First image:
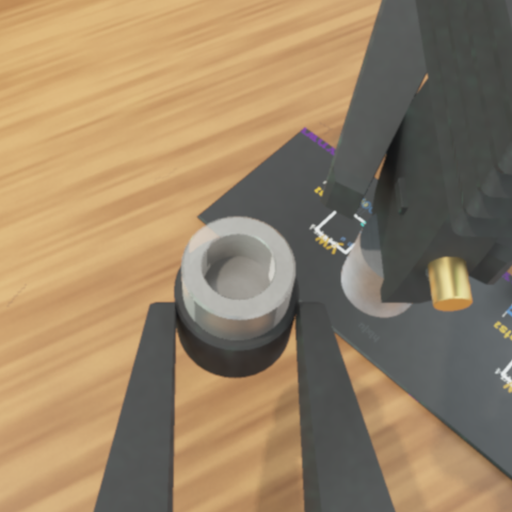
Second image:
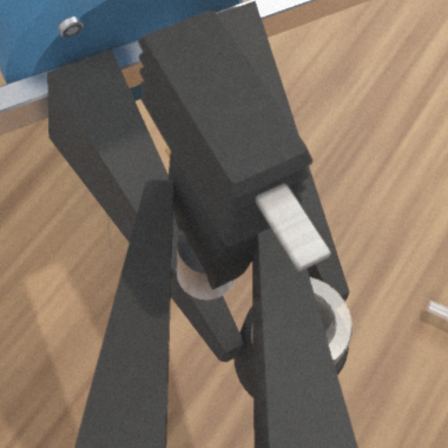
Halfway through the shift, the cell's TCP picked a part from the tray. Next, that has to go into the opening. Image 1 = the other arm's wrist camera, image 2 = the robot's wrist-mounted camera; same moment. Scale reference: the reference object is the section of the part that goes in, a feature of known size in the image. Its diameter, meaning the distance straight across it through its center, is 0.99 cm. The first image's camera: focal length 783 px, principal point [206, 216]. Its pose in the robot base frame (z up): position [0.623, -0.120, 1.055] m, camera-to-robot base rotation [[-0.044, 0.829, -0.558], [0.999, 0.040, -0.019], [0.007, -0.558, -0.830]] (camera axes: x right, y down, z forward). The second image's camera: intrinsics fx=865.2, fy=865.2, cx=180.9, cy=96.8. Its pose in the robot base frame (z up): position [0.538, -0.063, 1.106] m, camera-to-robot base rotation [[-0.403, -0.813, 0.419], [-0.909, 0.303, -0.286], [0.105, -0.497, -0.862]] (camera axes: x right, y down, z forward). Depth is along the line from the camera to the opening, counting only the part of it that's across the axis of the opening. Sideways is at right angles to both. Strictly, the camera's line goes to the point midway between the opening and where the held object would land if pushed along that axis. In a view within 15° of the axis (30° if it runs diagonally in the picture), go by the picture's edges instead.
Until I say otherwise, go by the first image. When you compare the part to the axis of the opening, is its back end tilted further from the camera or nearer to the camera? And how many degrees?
nearer, 1°
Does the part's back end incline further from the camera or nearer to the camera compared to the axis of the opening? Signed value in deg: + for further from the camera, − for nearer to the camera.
-1
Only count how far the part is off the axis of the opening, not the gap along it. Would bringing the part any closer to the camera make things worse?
Yes
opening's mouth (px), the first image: [238, 265]
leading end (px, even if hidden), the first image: [378, 282]
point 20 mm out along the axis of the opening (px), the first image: [243, 198]
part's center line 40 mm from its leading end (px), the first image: [497, 98]
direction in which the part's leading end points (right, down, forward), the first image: [-0.05, 0.46, 0.89]
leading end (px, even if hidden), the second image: [205, 272]
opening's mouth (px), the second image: [305, 320]
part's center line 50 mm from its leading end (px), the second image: [220, 105]
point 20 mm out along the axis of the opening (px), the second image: [329, 278]
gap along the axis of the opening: 16.8 mm
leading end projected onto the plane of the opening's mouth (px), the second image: [196, 308]
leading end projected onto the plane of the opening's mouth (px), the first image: [356, 330]
